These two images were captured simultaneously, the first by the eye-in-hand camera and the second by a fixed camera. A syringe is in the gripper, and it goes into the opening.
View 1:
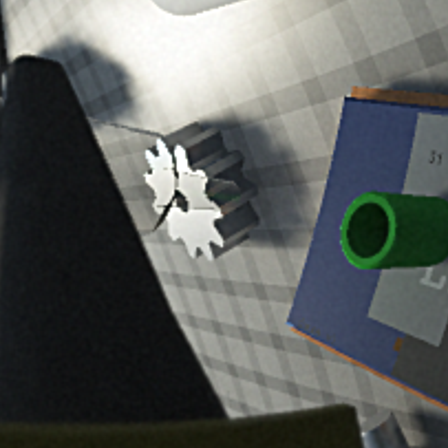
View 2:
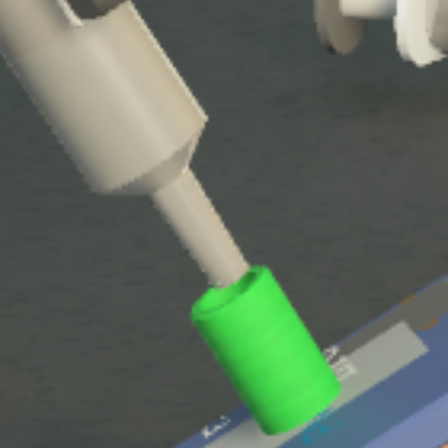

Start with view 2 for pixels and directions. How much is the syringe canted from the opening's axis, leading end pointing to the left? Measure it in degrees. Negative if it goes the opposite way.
-1

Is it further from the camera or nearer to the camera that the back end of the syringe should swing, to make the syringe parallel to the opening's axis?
Nearer

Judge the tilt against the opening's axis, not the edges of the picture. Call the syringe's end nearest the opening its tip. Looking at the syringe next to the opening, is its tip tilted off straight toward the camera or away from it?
Its tip is tilted off toward the camera.

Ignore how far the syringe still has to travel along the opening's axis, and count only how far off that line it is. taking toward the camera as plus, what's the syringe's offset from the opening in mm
+19.2 mm

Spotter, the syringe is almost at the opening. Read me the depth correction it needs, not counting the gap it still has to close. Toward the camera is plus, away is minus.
-19.2 mm
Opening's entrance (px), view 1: (367, 230)
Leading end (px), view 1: (230, 196)
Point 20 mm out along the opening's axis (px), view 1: (246, 223)
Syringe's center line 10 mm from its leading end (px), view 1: (173, 188)
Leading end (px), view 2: (232, 278)
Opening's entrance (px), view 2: (227, 290)
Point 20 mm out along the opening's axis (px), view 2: (123, 125)
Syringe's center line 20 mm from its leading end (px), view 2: (119, 108)
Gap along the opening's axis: 6.3 mm
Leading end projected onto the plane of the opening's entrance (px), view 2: (265, 331)
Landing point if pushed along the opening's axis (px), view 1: (263, 200)

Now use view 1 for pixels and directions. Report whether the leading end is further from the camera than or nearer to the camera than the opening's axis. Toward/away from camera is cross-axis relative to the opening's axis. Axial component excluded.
Further

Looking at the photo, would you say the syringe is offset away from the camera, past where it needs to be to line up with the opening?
Yes

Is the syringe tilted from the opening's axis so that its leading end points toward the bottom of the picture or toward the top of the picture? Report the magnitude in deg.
Down, 1°
